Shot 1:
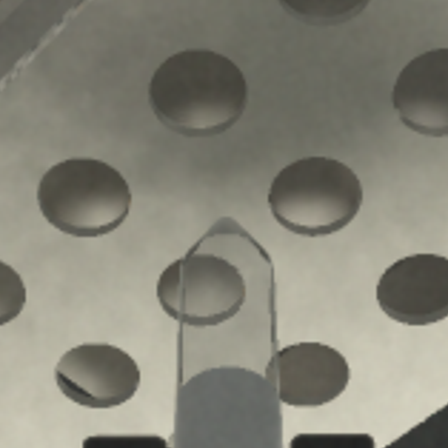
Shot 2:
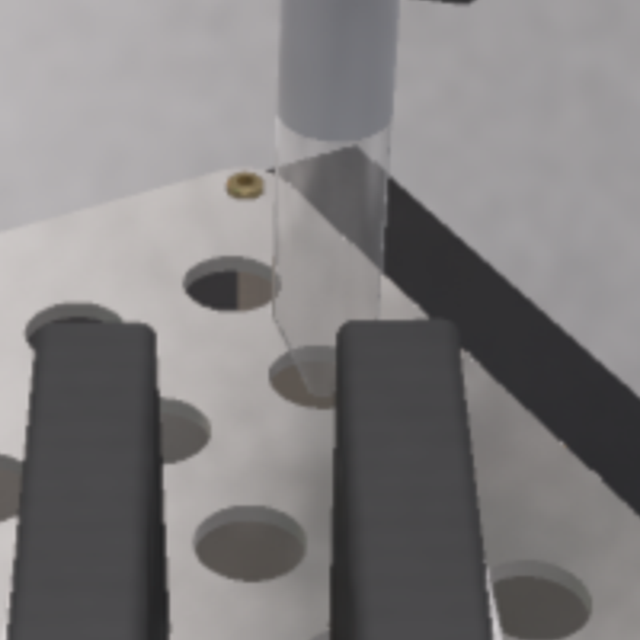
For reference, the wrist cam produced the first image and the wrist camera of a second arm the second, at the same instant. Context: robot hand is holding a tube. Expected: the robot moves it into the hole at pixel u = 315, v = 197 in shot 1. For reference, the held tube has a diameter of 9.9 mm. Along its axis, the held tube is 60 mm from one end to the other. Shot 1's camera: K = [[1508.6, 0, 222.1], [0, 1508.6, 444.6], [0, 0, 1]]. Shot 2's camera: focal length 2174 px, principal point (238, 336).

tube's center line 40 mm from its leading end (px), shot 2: (339, 8)
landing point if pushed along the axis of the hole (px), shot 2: (316, 481)
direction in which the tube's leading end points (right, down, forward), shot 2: [-0.02, 0.81, 0.59]
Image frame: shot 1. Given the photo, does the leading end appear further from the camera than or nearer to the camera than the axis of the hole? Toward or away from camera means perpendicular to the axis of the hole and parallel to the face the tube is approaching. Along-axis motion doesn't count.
nearer
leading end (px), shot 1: (226, 225)
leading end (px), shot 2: (321, 389)
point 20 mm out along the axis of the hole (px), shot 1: (324, 301)
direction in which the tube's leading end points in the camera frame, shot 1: [0.00, -0.67, 0.74]
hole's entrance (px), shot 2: (250, 542)
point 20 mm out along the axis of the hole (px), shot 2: (254, 372)
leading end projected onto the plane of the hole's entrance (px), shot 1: (225, 169)
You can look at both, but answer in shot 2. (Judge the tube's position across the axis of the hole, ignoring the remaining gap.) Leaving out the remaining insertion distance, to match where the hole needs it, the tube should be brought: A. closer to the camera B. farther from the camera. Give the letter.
A
